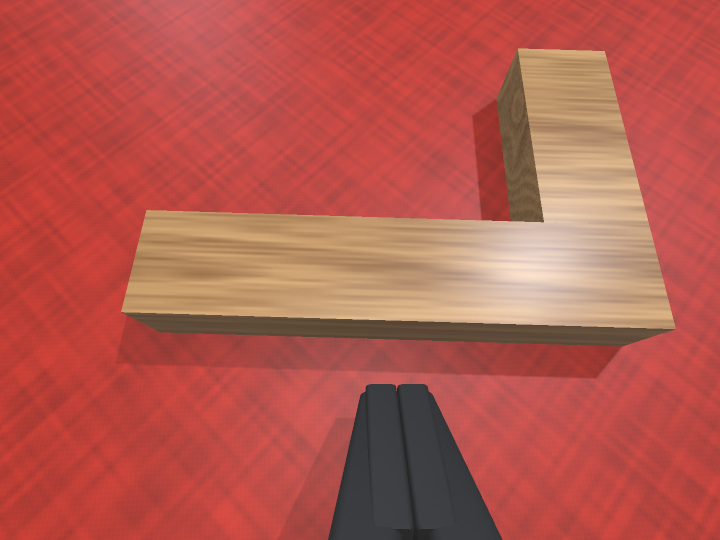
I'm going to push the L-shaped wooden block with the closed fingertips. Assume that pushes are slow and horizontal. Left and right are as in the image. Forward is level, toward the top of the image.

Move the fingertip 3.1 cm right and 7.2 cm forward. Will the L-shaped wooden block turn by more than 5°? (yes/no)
no
